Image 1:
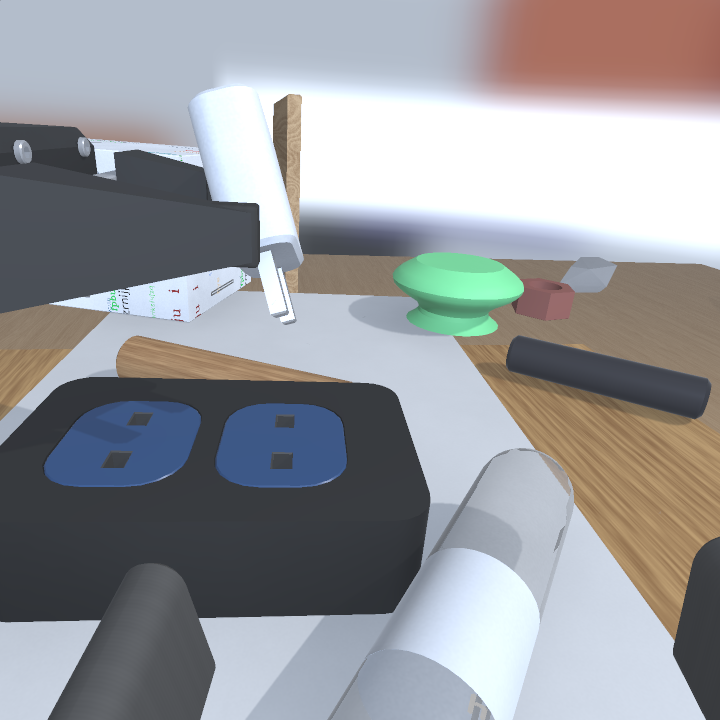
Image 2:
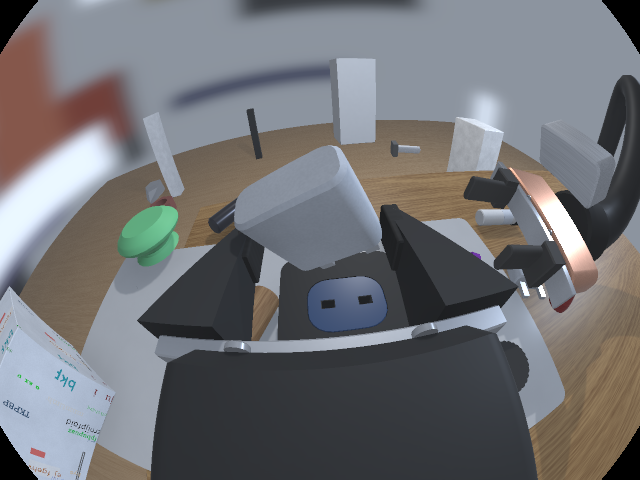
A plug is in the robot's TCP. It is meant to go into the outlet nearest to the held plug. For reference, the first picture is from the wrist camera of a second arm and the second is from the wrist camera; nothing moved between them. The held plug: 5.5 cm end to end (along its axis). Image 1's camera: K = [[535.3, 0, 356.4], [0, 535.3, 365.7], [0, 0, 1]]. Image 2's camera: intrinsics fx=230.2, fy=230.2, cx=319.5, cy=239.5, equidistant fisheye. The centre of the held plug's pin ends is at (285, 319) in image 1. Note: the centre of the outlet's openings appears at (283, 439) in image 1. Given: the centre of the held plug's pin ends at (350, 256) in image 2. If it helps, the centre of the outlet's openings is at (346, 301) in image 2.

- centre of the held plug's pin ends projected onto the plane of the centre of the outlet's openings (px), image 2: (348, 301)
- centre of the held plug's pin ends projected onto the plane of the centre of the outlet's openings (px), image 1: (283, 441)
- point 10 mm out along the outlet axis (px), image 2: (347, 292)

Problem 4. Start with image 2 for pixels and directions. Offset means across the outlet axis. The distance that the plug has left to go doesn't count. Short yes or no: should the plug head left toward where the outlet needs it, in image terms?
Yes

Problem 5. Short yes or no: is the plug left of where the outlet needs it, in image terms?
No
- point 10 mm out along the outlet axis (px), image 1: (283, 409)

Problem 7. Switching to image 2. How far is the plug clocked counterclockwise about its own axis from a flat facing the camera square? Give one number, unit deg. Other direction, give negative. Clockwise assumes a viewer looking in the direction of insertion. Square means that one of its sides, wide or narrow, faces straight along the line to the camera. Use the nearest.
-28

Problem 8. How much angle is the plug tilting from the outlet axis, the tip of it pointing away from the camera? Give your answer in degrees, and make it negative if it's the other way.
22
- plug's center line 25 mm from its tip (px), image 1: (261, 229)

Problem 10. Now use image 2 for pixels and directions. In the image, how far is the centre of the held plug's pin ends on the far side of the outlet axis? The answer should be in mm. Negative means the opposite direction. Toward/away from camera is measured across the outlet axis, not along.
0.4

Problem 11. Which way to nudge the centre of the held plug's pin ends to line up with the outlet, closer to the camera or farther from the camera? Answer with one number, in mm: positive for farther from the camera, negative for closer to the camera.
-0.4
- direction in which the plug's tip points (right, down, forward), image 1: [0.26, 0.97, 0.00]
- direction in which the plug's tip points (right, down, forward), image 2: [0.46, 0.42, 0.78]
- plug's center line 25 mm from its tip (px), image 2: (326, 231)

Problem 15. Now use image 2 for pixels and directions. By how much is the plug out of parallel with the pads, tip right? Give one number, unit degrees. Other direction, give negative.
24
